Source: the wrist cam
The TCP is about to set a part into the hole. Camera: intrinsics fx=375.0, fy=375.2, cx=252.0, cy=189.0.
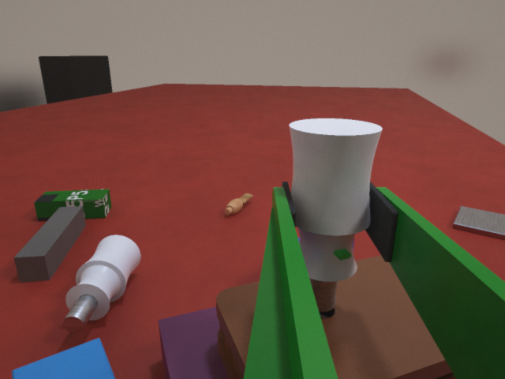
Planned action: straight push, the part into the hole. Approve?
Yes. It's lined up and straight, so slide it straight in.
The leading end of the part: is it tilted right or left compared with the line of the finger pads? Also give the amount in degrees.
0 deg
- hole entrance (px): (320, 309)
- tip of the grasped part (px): (320, 303)
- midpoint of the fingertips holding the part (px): (324, 202)
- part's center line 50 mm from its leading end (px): (330, 180)
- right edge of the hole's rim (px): (335, 311)
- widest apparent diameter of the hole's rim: 30 px
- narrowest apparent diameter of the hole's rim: 18 px
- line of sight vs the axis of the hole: 53 deg
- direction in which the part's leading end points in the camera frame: [0.00, 0.94, 0.34]
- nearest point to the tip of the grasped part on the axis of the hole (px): (320, 303)
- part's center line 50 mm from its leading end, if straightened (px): (330, 180)
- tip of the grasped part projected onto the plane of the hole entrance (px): (320, 308)
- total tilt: 0 deg
